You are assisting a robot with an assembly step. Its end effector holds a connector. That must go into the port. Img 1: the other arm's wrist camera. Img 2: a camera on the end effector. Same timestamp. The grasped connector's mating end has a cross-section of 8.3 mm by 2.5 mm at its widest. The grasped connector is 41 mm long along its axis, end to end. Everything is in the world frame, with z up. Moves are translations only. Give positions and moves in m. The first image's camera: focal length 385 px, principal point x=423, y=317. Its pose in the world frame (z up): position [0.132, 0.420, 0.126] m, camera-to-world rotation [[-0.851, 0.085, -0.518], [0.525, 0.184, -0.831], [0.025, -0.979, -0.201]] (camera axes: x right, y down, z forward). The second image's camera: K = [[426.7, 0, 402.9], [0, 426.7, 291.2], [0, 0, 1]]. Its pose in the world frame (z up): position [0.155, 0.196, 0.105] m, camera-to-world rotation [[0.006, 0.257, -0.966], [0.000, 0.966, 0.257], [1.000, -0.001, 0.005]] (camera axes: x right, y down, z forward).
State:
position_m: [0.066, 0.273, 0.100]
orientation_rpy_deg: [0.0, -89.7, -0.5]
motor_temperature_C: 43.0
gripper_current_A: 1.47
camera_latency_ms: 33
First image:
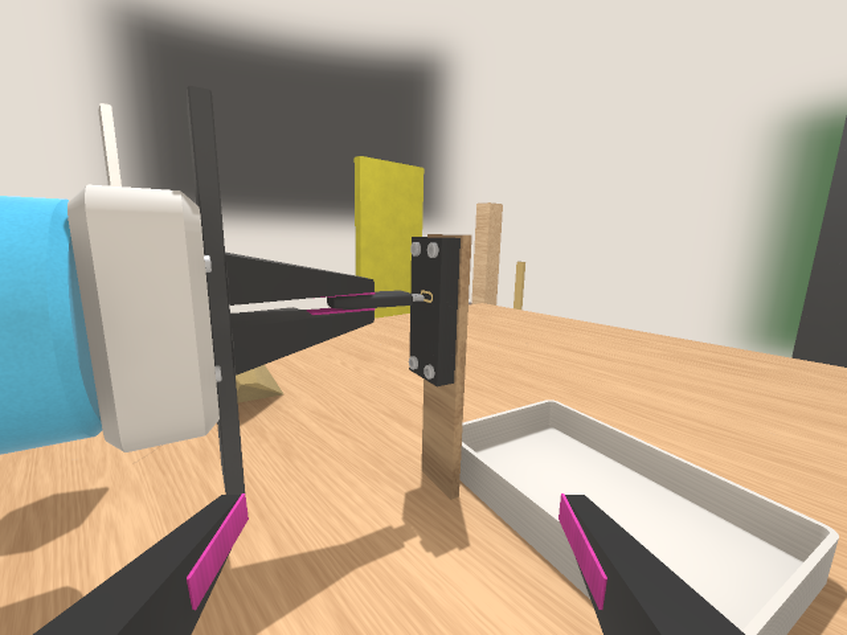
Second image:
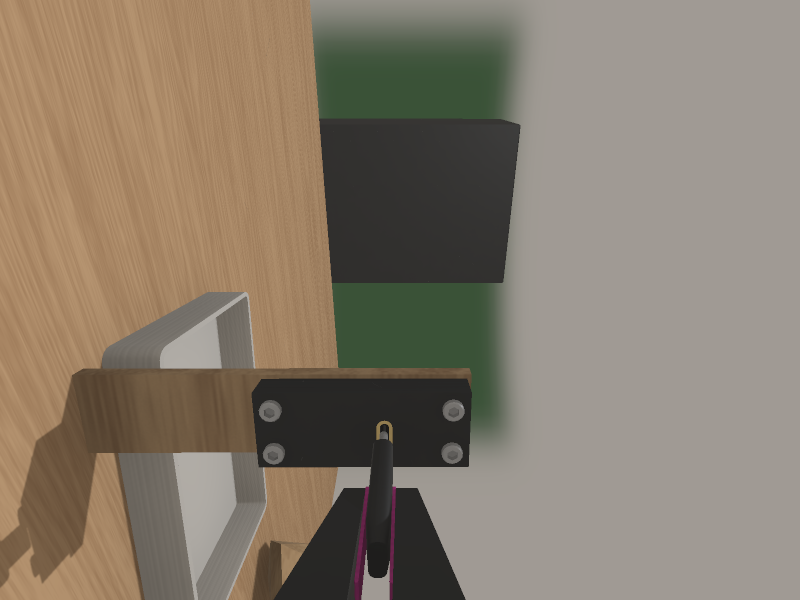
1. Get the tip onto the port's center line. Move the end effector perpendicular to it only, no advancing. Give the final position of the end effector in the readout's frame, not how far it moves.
[0.066, 0.273, 0.100]

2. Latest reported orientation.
[0.0, -89.7, -0.5]

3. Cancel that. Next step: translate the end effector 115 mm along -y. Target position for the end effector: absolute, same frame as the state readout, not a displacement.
[0.066, 0.158, 0.100]
